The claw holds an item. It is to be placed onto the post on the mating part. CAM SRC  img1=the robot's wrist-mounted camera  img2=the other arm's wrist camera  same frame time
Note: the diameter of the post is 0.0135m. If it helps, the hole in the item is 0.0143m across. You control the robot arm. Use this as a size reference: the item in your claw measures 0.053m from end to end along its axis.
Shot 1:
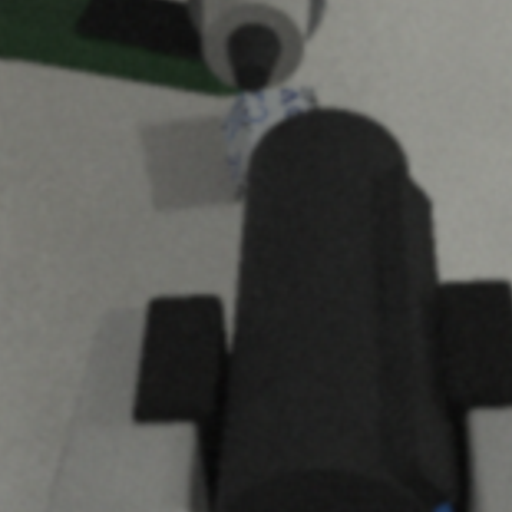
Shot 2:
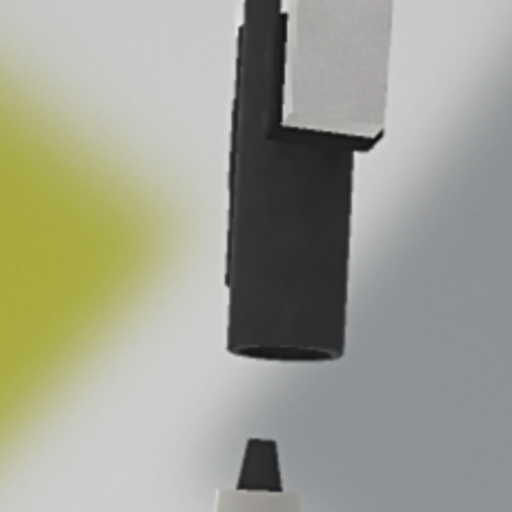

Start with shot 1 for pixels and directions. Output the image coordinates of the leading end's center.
(328, 175)
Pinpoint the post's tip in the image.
(251, 78)
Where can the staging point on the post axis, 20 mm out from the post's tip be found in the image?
(245, 175)
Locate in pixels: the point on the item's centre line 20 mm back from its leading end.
(327, 289)
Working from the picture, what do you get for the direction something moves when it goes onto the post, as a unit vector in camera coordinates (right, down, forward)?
[0.05, -0.50, 0.87]
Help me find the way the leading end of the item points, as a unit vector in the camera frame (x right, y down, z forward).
[0.06, -0.50, 0.87]
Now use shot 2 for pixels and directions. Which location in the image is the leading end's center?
(285, 353)
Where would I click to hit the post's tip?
(261, 440)
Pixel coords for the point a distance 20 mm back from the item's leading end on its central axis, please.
(291, 222)
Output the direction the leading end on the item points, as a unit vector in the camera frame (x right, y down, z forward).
[-0.05, 1.00, -0.01]
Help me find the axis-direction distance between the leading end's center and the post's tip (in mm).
14
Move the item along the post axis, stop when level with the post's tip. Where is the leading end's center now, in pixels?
(280, 445)
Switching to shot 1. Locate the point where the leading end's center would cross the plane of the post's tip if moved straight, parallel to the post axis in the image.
(326, 108)
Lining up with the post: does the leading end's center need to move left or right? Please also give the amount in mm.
9 mm left
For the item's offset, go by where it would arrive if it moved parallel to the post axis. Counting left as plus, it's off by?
-9 mm
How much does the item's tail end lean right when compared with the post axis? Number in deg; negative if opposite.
-1
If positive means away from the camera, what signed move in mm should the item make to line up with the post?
-4 mm
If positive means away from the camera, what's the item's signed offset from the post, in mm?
+4 mm
